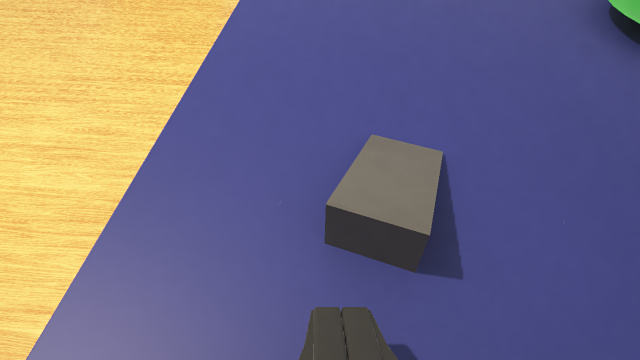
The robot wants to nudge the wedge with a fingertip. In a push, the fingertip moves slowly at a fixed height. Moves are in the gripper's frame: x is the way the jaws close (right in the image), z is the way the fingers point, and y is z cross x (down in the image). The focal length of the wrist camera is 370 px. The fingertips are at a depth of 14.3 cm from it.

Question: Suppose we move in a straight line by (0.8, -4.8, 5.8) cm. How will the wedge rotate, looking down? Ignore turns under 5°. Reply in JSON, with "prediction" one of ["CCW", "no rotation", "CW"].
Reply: {"prediction": "CW"}

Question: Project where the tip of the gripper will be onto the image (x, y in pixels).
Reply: (349, 185)

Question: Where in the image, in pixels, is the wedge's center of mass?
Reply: (387, 197)

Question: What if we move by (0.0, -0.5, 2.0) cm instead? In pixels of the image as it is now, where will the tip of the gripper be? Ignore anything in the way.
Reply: (337, 295)

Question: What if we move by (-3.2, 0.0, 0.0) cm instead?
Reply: (256, 329)

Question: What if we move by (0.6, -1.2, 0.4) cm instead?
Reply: (355, 294)
